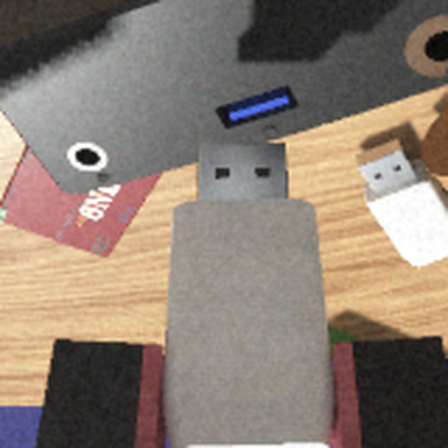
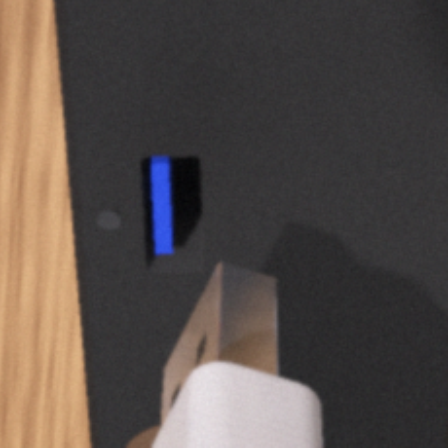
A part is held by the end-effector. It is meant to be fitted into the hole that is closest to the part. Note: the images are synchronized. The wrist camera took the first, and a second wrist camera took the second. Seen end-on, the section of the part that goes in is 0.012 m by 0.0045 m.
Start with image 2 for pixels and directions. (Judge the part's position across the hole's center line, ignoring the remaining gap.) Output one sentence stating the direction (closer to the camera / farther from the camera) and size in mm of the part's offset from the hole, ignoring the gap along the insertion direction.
The part is 1.1 mm closer to the camera.
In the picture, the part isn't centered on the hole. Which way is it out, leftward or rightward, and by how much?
Rightward, 3.5 mm
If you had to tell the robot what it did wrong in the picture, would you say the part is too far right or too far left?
I'd say it's too far right.
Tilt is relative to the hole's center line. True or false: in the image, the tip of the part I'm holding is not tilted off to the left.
True
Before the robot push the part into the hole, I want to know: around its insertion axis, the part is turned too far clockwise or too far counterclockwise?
Too far clockwise
